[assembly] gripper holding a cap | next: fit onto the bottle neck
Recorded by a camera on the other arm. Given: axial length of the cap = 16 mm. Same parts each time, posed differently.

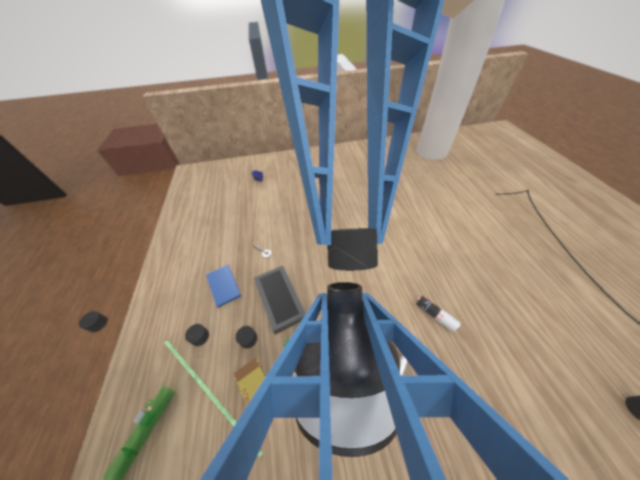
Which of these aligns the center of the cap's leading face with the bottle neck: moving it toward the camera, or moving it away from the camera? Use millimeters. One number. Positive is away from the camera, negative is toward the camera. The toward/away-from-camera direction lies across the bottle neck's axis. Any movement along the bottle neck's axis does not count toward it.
10

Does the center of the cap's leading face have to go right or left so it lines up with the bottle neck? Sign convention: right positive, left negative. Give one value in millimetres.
-4

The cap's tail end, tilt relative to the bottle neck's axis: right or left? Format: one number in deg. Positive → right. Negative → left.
-2

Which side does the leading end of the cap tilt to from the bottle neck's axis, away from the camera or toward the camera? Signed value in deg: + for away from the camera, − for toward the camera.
1

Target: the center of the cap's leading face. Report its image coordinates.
(352, 265)

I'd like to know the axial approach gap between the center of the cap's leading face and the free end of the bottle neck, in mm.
12 mm

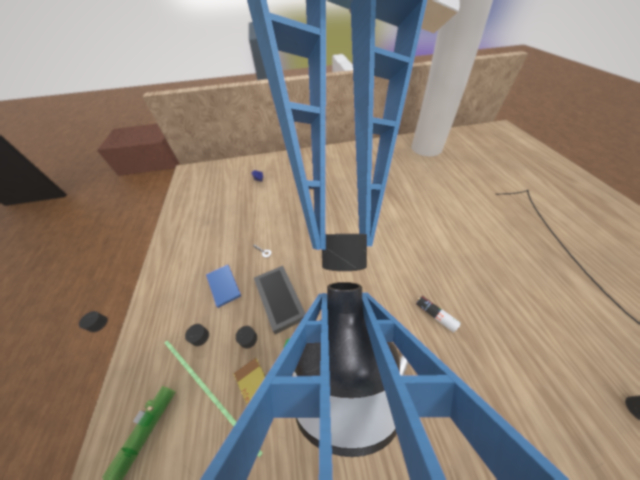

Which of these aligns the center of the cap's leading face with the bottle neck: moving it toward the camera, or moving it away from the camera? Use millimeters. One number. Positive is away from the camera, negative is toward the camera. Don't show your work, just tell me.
0

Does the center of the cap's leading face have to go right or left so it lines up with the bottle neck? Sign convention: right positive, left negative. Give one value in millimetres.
0

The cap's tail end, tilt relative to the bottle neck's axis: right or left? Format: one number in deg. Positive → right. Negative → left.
0

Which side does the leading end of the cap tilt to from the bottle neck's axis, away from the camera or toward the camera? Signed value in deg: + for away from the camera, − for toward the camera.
0

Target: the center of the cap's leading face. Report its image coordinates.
(344, 267)

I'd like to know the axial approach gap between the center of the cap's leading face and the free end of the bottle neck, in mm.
9 mm

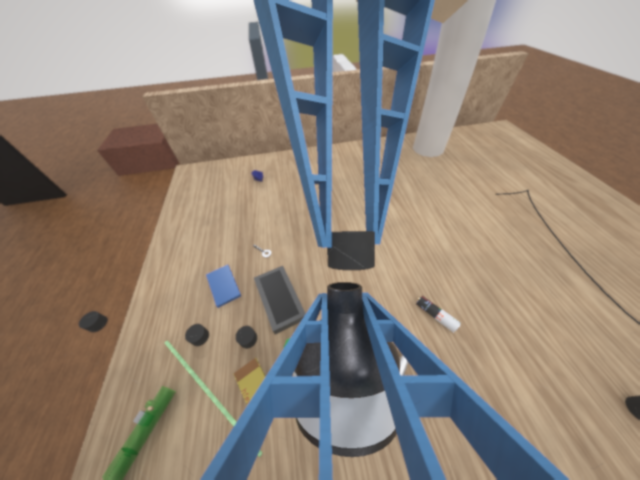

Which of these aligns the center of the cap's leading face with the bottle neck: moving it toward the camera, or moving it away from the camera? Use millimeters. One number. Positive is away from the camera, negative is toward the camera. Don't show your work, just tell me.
5

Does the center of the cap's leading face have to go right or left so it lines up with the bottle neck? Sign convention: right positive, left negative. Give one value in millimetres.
-3

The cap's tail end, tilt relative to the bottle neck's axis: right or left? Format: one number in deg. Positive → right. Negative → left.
0

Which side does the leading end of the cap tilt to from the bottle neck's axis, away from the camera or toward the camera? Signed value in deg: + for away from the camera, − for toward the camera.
0

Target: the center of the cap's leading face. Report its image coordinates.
(350, 266)

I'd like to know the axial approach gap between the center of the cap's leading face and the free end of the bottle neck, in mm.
11 mm

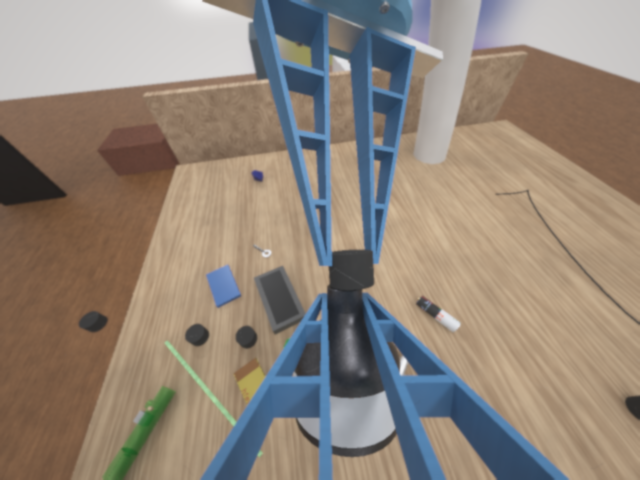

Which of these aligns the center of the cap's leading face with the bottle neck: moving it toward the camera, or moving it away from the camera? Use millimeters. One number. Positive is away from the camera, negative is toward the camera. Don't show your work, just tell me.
-1

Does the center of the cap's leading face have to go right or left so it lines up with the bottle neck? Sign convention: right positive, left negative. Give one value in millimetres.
-4

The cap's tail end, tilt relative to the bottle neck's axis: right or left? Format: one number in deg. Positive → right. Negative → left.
-3

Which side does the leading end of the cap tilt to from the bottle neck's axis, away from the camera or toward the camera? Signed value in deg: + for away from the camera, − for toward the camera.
0

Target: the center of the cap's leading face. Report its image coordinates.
(351, 284)

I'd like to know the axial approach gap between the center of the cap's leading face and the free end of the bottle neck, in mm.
1 mm

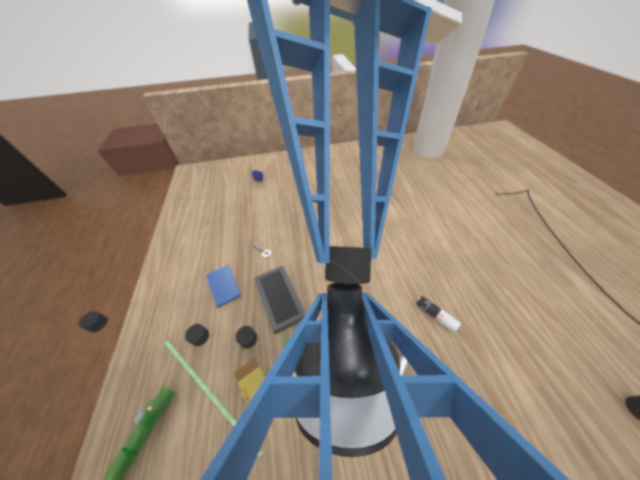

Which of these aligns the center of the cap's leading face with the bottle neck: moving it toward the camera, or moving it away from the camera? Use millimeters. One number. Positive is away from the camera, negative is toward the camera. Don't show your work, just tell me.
1

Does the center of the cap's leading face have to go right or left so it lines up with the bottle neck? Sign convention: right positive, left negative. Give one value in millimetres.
-1

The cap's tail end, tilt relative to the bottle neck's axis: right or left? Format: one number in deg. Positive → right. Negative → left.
3

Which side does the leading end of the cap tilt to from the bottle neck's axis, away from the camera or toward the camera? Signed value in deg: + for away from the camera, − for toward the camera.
-4

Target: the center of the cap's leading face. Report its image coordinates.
(347, 280)

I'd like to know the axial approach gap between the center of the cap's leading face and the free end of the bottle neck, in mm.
3 mm

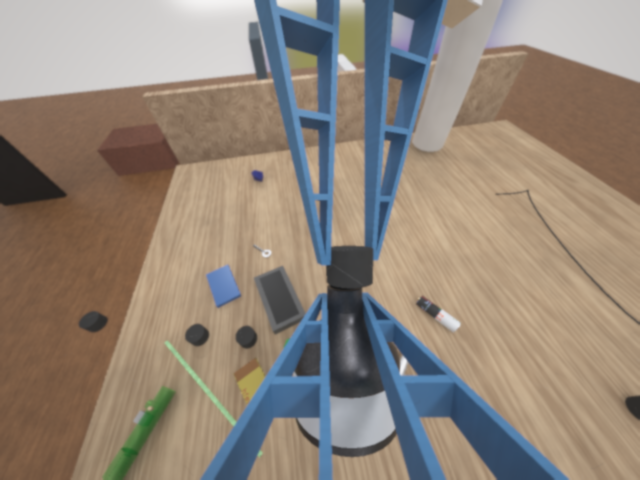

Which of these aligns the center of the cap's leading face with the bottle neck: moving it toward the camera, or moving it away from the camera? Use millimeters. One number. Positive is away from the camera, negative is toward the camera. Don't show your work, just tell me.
4

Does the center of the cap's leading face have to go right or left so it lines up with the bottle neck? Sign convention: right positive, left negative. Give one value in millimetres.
-2

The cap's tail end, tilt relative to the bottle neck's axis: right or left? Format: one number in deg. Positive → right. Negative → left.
1

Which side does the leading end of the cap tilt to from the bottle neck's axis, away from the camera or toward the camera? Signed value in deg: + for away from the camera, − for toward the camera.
1

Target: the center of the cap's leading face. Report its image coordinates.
(349, 281)

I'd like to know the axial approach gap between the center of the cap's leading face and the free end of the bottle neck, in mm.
3 mm

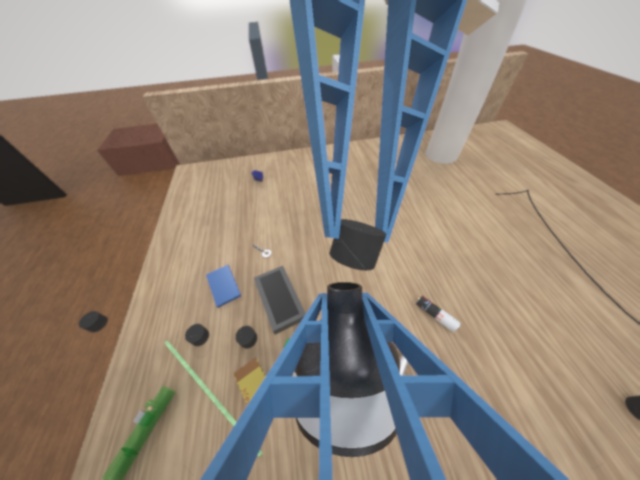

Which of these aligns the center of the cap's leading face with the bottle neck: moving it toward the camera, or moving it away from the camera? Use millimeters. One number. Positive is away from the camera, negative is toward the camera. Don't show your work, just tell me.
6

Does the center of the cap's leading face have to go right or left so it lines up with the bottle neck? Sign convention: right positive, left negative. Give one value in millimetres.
-4

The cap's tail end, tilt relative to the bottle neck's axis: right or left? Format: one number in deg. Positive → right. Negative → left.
17

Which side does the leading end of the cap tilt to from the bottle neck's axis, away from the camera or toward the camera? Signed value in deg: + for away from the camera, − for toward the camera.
12

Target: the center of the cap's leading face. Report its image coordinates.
(351, 259)

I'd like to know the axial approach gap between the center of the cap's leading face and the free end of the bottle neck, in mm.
14 mm

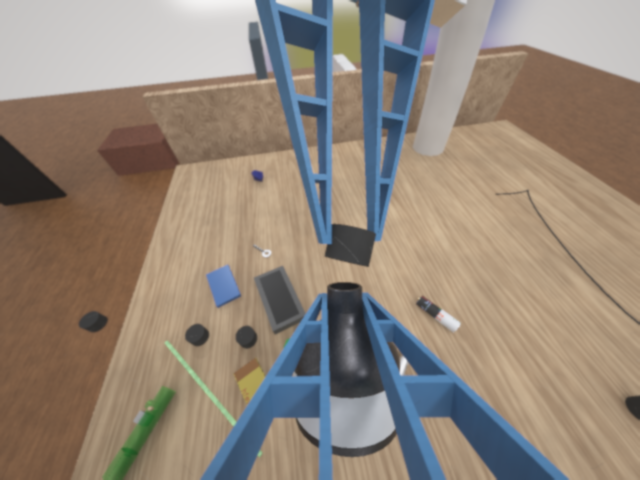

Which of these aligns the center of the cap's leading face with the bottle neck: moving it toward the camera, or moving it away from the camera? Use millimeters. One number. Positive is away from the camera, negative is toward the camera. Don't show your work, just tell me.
2

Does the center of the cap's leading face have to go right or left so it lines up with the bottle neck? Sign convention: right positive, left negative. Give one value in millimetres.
-1

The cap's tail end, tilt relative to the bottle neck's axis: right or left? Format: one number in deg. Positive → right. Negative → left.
13

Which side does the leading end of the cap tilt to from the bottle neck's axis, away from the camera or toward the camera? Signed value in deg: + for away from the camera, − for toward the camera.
-8

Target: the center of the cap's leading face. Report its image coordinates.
(346, 261)

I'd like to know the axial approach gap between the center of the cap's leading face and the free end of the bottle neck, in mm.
12 mm
